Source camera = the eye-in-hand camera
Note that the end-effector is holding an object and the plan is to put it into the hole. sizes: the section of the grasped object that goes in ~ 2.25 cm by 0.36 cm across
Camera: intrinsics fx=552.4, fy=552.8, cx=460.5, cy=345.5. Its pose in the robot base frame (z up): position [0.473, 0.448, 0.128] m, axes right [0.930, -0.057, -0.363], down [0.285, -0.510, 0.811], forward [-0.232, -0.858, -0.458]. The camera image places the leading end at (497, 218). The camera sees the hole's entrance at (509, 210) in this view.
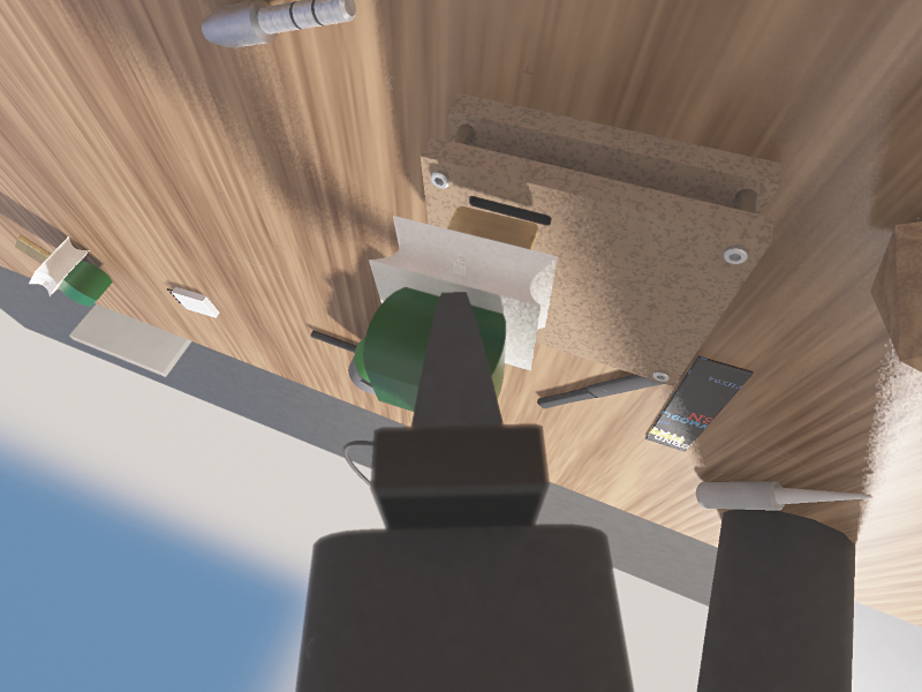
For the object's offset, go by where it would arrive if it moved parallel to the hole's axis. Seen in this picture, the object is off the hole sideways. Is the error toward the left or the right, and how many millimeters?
Toward the left, 1.9 mm
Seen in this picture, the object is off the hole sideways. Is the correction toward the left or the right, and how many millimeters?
Toward the right, 1.9 mm
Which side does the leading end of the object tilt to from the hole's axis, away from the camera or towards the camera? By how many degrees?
towards, 1°
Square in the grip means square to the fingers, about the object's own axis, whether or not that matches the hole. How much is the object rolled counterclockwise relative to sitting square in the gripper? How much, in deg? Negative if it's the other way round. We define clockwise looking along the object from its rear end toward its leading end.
0
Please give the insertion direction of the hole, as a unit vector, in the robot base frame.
[0.00, 0.00, -1.00]
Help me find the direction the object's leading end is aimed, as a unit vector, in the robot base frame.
[-0.03, 0.02, -1.00]
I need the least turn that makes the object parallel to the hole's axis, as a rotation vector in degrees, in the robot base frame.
[-1, -2, 0]
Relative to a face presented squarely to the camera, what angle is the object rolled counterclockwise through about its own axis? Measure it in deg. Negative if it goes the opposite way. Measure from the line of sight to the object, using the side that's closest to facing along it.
14
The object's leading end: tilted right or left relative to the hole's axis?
left
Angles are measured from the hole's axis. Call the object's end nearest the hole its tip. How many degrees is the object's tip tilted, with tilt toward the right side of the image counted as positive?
-2°
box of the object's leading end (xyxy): [458, 205, 537, 232]
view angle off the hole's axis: 48°
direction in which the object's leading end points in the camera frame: [0.34, -0.83, 0.45]
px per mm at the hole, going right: 3.8
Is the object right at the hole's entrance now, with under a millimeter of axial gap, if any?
no
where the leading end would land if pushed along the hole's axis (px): (502, 209)
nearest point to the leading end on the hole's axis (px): (504, 220)
